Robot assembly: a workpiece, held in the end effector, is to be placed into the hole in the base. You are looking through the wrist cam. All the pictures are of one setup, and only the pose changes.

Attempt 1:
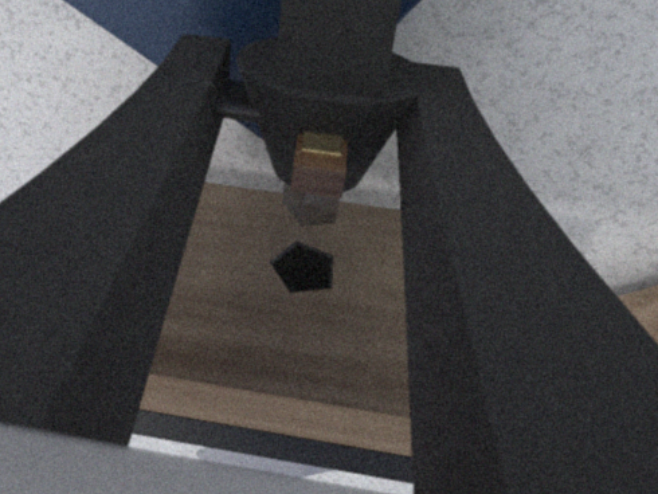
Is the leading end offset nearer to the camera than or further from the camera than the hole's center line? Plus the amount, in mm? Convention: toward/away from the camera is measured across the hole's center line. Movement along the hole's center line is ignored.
0.0 mm
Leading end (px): (312, 208)
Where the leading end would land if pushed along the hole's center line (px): (304, 267)

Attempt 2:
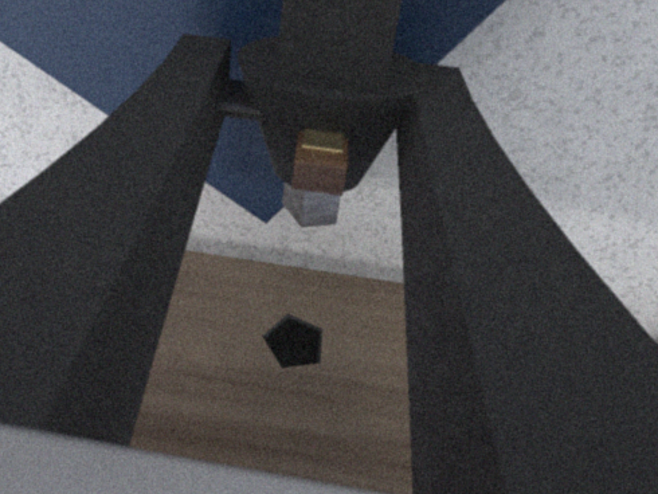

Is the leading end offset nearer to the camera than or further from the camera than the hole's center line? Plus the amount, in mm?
0.3 mm nearer
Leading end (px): (312, 209)
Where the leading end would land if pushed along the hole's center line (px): (294, 343)

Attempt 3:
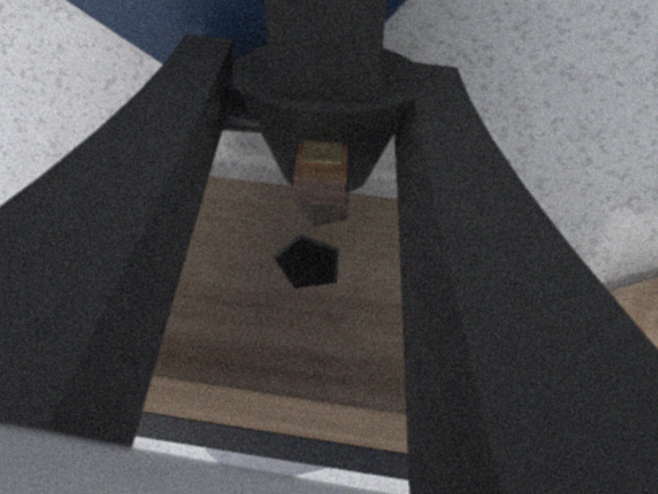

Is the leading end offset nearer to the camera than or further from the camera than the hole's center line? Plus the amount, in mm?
3.2 mm further
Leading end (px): (324, 205)
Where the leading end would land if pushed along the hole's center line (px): (319, 245)

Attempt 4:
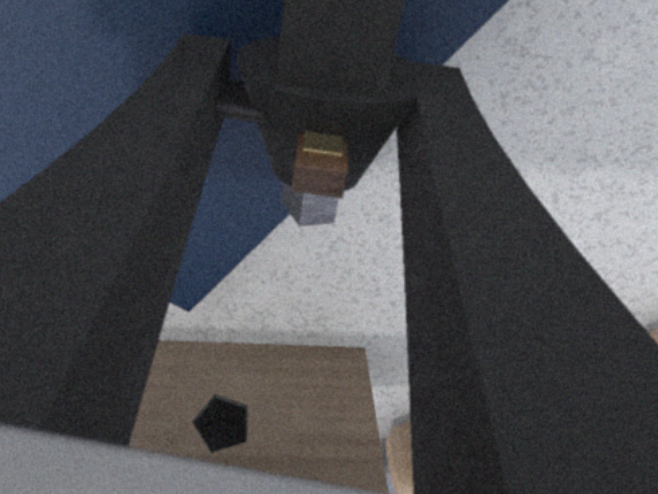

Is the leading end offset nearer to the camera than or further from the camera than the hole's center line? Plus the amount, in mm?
2.4 mm further
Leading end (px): (310, 207)
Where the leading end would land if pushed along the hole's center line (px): (281, 415)

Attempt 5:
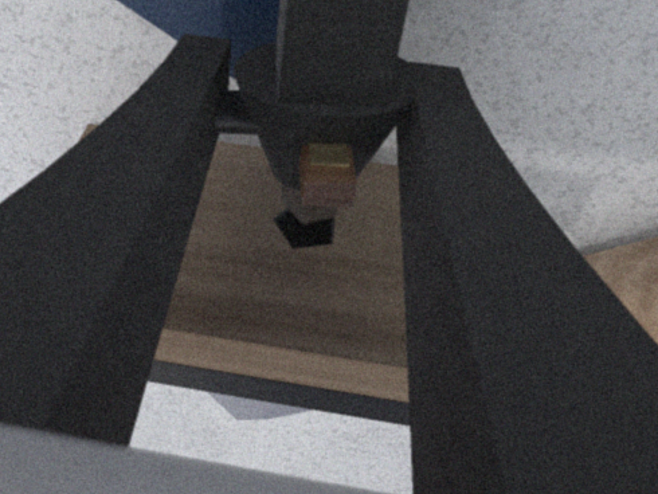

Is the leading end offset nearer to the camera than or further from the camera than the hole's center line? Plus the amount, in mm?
2.2 mm nearer
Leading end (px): (310, 202)
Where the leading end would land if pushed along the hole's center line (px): (305, 235)
